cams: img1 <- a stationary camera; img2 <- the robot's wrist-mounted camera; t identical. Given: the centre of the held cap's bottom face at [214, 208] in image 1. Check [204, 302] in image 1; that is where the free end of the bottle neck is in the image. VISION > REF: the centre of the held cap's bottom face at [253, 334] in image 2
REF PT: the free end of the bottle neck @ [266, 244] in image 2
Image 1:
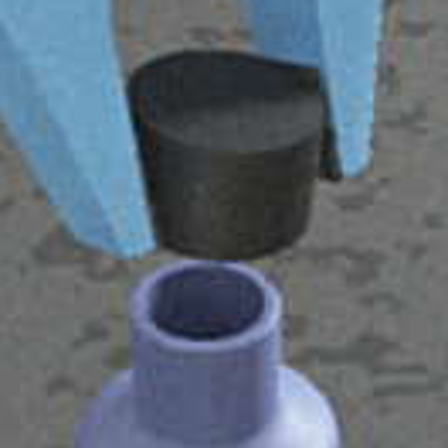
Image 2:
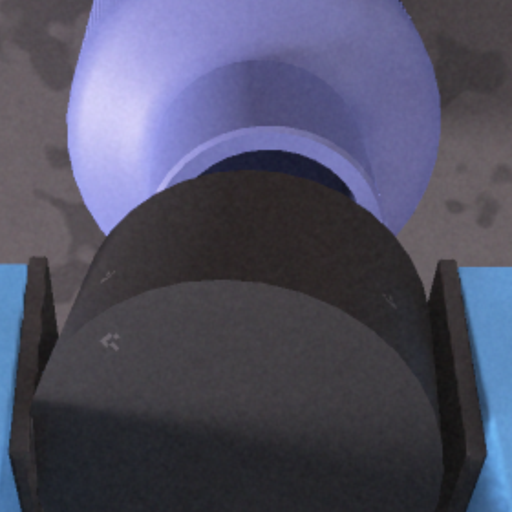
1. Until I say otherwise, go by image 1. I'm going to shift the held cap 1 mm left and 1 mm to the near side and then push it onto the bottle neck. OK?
Not yet. Swing the held cap's rear end 6 deg left and 3 deg to the near side, pivoting on its leading end. Then make that move, and push it straight on.
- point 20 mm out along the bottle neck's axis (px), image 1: [202, 176]
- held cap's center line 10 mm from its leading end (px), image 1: [221, 140]
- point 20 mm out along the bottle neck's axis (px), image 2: [280, 376]
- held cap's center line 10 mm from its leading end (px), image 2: [240, 411]
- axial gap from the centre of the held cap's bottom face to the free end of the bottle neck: 14 mm
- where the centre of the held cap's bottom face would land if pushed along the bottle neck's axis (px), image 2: [245, 243]
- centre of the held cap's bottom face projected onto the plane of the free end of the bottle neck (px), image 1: [215, 298]
